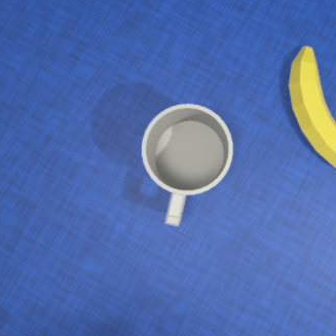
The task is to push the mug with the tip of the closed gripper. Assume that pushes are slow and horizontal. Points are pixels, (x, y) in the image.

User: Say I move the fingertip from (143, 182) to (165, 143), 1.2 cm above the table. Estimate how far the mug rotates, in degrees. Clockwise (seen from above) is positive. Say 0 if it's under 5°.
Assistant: 29
